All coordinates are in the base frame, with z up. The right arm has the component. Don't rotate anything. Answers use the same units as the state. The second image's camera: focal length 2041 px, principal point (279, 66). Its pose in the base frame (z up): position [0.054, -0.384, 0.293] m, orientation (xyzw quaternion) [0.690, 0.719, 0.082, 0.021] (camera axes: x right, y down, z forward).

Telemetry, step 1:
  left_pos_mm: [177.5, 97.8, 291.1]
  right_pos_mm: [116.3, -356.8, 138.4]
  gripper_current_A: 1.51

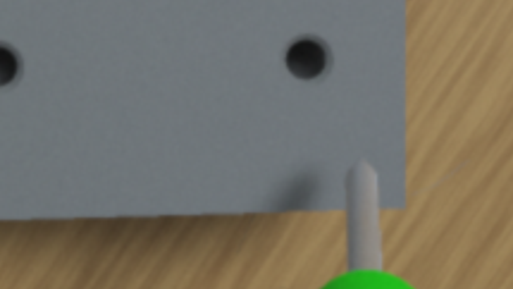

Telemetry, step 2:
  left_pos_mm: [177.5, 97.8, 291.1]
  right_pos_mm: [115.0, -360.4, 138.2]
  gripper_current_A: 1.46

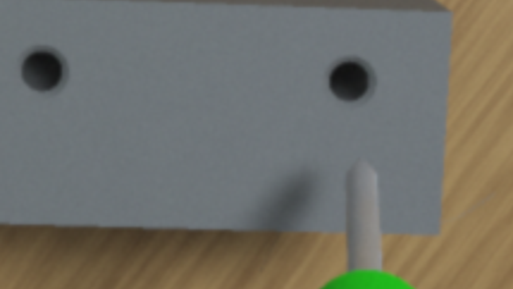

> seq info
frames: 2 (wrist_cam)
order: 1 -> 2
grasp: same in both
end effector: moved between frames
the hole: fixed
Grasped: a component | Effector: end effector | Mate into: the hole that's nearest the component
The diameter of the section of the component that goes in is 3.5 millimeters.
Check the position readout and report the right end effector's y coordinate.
-360.4 mm
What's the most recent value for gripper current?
1.46 A
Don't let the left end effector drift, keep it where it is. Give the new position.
[177.5, 97.8, 291.1]
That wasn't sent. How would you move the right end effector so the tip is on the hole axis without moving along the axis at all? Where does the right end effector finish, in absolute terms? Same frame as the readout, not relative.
[108.3, -360.4, 138.2]
